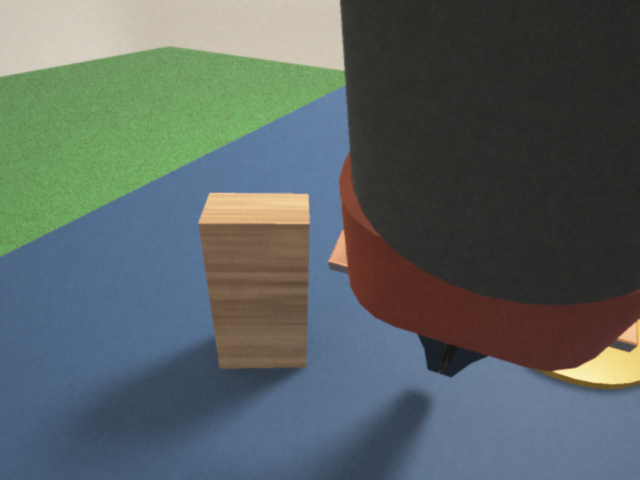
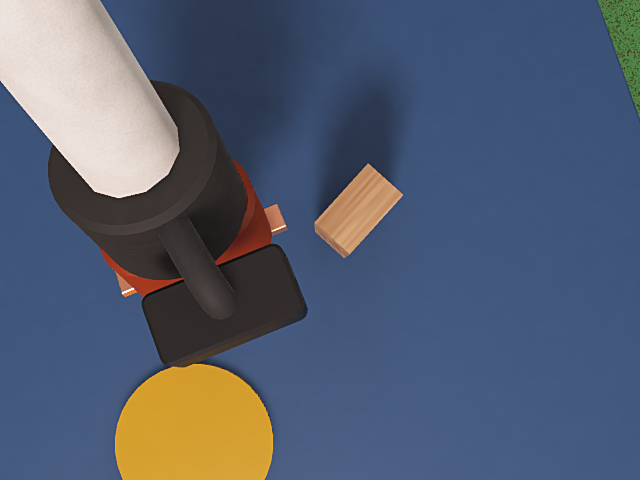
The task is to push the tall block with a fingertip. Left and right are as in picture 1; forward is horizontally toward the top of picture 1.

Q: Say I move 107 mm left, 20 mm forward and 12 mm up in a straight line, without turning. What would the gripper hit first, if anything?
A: The tall block
